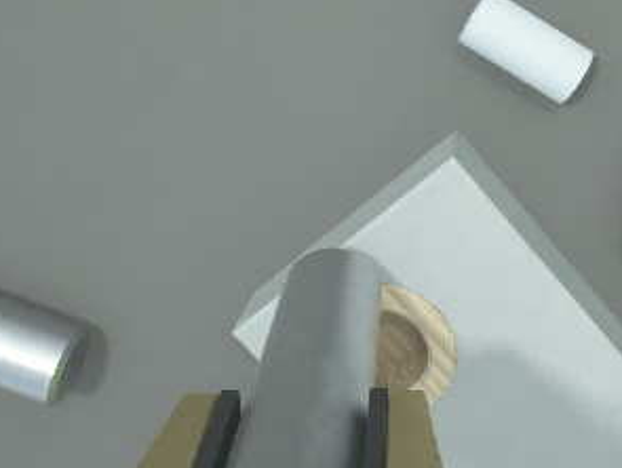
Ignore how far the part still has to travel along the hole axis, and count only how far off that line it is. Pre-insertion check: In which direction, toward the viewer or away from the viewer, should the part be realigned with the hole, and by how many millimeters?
Away from the viewer, 10.6 mm

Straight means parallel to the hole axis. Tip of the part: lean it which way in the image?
Right

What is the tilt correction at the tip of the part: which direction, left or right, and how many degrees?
Right, 4.1°

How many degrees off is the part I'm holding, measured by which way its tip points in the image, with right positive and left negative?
-4.1°

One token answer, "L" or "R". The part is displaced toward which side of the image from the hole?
L
